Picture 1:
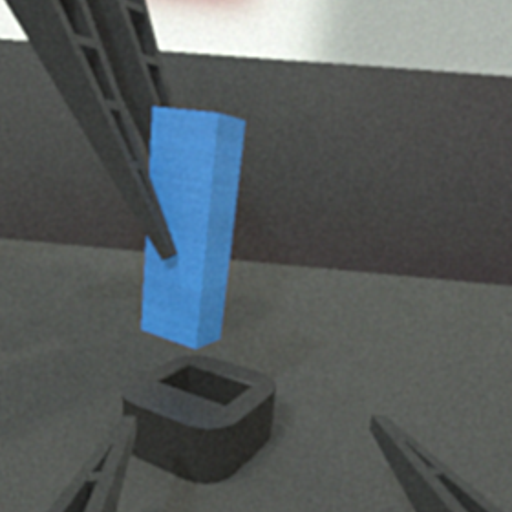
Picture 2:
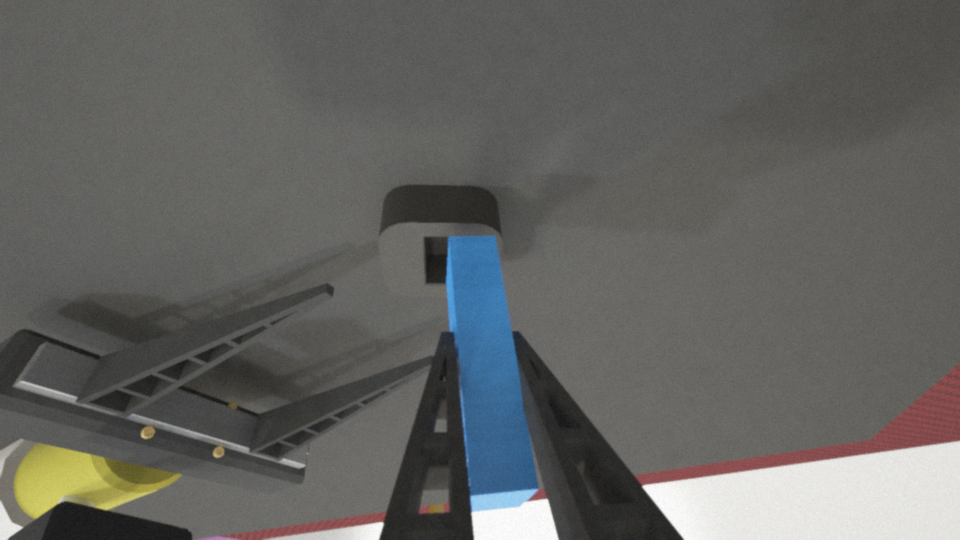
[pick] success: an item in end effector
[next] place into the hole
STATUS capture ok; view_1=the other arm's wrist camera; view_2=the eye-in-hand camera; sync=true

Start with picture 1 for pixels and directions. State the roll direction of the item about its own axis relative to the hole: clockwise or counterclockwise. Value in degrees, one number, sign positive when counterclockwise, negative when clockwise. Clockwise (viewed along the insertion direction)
-0.8
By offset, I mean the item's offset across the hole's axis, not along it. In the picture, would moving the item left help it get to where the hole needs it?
No
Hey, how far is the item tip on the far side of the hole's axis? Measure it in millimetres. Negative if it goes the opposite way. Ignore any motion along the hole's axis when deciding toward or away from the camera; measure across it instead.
13.4
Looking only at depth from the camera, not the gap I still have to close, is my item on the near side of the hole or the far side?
It's on the far side.
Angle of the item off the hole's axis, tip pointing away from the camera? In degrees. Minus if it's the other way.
-1.1
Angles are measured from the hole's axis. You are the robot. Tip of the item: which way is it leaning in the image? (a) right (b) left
b
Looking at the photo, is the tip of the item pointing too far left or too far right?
It's pointing too far left.
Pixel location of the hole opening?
(205, 382)
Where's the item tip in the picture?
(181, 334)
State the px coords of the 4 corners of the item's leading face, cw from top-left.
(141, 329), (168, 321), (220, 338), (195, 348)
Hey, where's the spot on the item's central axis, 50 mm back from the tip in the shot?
(193, 179)
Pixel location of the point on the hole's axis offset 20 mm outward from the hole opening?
(207, 325)
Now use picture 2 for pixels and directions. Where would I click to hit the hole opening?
(449, 262)
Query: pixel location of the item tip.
(469, 260)
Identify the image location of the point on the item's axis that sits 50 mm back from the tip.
(488, 420)
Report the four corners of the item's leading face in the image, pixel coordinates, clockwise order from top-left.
(448, 236), (495, 235), (487, 280), (446, 282)
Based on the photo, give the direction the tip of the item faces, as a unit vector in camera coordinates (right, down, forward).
[-0.11, -0.80, 0.59]
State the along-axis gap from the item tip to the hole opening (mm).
11.5 mm
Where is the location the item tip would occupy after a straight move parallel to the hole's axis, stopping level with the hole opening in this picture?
(467, 234)
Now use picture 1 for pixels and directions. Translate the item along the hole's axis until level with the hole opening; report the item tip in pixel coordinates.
(180, 364)
